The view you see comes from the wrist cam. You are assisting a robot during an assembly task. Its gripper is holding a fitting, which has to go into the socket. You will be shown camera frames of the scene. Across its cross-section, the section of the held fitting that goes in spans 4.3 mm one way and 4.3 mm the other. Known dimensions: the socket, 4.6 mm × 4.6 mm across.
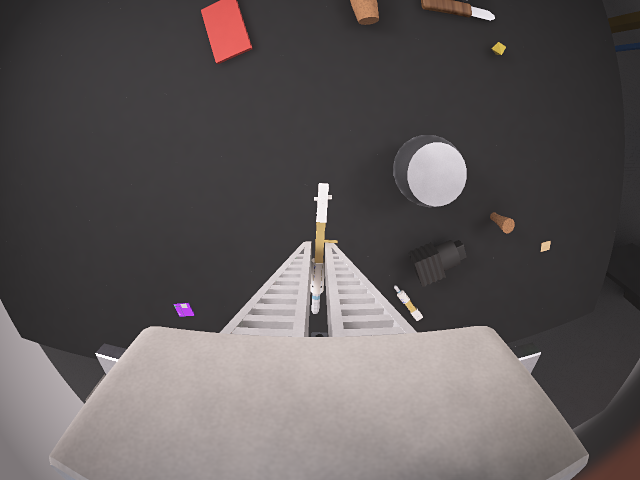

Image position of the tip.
[315, 312]
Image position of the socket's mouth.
[319, 336]
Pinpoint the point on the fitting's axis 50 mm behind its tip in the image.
[320, 226]
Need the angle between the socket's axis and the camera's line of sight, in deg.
52°
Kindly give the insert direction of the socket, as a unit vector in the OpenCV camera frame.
[0.00, 0.95, 0.31]
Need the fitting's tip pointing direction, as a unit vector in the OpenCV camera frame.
[-0.06, 0.97, 0.22]
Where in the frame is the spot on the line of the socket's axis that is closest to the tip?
[319, 322]
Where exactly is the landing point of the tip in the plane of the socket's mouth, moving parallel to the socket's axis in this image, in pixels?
[315, 326]
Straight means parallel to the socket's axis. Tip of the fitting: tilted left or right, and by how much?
Left by 4°
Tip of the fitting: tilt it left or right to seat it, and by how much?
Right by 4°
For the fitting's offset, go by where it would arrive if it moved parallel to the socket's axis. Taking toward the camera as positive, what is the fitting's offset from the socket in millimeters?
-9.5 mm
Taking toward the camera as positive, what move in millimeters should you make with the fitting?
9.5 mm
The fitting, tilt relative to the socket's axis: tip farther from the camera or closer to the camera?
Closer
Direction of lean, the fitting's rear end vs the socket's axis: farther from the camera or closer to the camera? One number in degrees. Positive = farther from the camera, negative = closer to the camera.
5
